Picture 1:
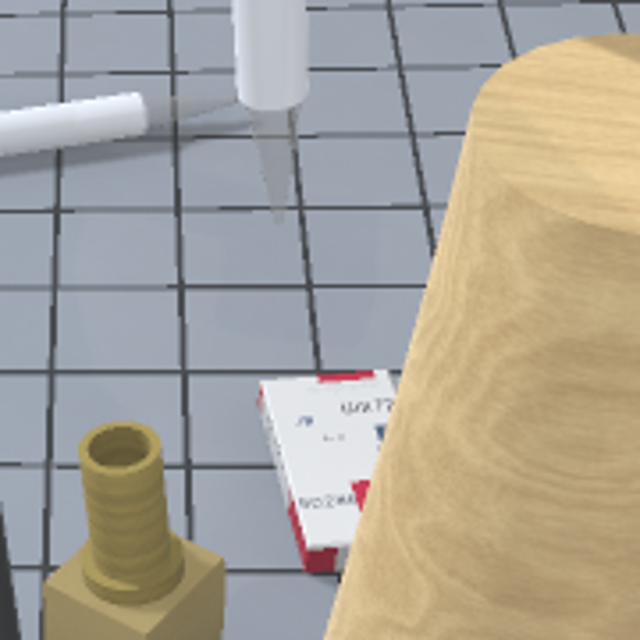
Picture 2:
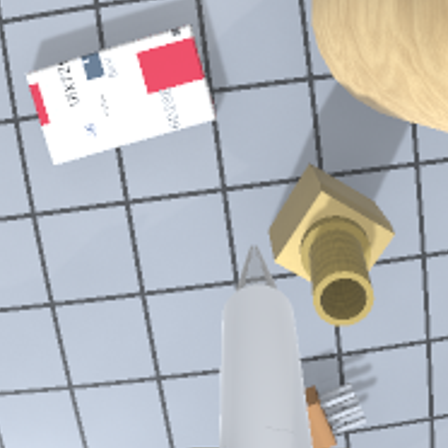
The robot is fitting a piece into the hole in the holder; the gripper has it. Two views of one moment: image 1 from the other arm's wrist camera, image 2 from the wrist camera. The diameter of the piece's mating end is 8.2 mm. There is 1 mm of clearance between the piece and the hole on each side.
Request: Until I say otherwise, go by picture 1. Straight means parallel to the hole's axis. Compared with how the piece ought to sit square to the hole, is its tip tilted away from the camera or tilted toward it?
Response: Away from the camera
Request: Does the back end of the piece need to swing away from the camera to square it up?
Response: Yes
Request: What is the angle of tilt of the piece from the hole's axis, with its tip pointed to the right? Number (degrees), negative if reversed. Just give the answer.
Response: 0
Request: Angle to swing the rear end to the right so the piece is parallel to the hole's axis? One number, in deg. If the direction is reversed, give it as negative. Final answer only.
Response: 0
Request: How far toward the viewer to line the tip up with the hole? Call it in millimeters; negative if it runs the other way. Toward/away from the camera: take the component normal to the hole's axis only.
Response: 15.2
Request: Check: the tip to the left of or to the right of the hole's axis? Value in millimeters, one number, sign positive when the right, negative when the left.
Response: 27.4
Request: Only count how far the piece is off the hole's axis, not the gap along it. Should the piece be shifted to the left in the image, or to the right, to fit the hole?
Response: It should be shifted to the left.
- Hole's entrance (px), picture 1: [119, 447]
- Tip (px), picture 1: [278, 222]
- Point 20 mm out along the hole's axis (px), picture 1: [108, 349]
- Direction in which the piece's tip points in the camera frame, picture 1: [0.18, 0.72, 0.67]
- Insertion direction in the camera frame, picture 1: [0.17, 0.75, 0.64]
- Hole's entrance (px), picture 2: [343, 299]
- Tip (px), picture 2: [254, 249]
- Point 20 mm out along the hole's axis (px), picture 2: [351, 346]
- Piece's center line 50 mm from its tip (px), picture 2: [264, 424]
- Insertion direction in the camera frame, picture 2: [0.03, -0.33, 0.94]
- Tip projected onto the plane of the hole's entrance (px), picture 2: [257, 190]
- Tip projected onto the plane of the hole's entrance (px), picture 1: [284, 374]
